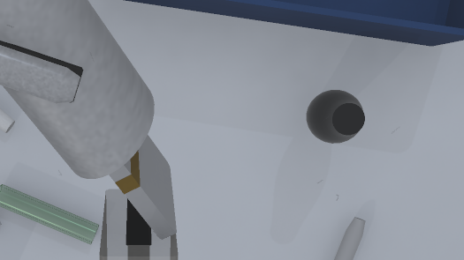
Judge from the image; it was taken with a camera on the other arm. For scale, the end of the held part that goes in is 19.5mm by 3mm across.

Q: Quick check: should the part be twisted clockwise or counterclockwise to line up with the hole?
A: counterclockwise
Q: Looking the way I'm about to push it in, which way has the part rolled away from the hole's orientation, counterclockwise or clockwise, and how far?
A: Clockwise, 3°.
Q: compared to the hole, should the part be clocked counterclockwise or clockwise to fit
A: counterclockwise
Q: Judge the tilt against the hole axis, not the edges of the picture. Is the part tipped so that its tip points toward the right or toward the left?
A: Its tip points toward the right.
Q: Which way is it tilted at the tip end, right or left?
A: right
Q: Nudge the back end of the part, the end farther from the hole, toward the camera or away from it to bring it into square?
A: Away from it
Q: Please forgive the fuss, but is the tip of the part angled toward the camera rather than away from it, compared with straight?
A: No
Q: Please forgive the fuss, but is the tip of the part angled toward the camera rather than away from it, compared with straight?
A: No
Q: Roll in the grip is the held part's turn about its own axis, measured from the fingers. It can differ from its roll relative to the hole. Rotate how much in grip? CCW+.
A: +4°
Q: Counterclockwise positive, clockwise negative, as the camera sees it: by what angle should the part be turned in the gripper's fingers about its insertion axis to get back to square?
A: 4°
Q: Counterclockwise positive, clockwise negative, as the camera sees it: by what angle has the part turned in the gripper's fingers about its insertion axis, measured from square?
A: -4°
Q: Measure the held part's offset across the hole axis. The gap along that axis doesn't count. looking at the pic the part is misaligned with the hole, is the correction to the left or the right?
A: to the left
